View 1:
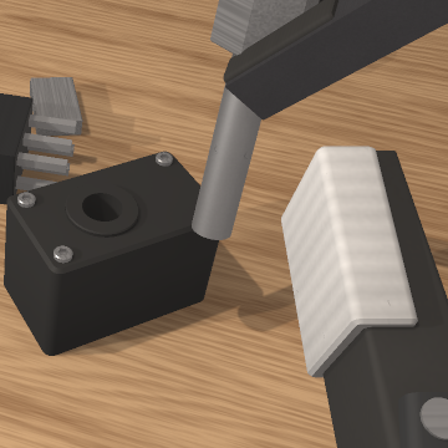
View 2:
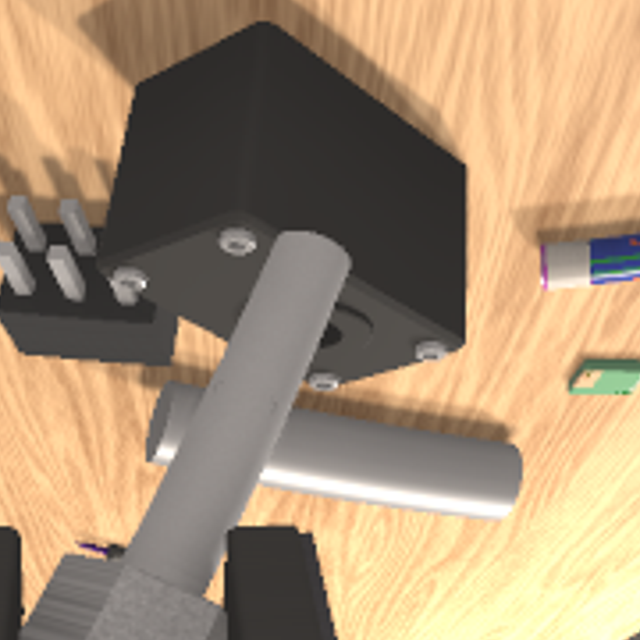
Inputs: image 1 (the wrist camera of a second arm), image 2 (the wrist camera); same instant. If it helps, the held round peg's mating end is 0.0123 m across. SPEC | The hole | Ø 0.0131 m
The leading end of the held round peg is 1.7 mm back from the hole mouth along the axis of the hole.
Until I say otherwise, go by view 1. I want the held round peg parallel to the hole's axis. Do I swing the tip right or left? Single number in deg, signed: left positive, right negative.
-1
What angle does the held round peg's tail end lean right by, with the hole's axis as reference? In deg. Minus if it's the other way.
1
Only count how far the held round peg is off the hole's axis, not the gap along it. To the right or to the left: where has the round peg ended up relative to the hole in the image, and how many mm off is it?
To the right, 34.4 mm
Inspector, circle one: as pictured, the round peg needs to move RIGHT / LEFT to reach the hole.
Left
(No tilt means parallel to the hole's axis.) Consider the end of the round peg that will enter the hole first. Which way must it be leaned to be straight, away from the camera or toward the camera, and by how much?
Away from the camera, 15°
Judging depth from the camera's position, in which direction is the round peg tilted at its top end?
Away from the camera's position
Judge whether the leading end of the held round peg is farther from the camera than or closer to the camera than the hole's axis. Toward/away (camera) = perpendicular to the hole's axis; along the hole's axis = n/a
Closer
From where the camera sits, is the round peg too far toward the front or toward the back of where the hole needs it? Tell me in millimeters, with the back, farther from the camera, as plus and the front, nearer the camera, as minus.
-2.1 mm
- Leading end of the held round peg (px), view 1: [211, 229]
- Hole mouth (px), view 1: [102, 207]
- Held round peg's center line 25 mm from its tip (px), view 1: [229, 157]
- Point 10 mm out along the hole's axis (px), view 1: [105, 183]
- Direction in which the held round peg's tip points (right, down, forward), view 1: [-0.12, 0.89, 0.43]
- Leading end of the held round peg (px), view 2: [313, 252]
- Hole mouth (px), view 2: [306, 334]
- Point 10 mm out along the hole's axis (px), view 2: [301, 383]
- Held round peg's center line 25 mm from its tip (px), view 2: [253, 387]
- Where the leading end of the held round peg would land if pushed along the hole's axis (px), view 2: [314, 243]
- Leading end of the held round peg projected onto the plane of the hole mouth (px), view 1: [210, 233]
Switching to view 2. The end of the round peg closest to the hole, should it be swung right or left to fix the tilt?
It should be swung left.
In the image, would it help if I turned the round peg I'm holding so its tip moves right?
No
